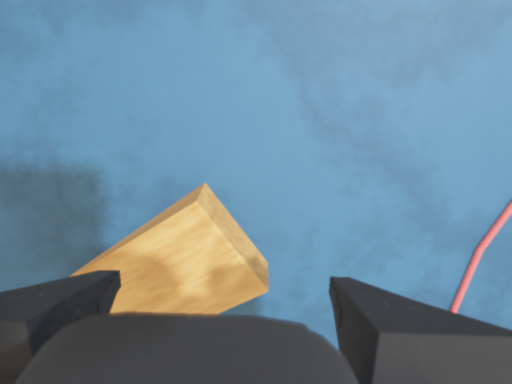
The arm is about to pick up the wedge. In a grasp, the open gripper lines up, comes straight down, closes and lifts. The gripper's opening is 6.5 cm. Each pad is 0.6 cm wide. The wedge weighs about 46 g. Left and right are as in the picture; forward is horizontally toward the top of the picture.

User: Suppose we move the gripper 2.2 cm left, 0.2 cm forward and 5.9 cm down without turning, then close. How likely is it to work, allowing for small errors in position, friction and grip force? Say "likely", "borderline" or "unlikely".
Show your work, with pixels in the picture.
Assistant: Open fingertips: [114, 205] and [259, 209]
Their height above the table: 1.6 cm
Way in: clear.
The fingers overlap it by 1.0 cm from their tips.
They meet a corner or a slope.
That's too steep for friction to hold.
Answer: unlikely

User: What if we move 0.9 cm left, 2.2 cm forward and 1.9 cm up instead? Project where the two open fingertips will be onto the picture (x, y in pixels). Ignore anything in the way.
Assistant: [48, 239] and [308, 247]
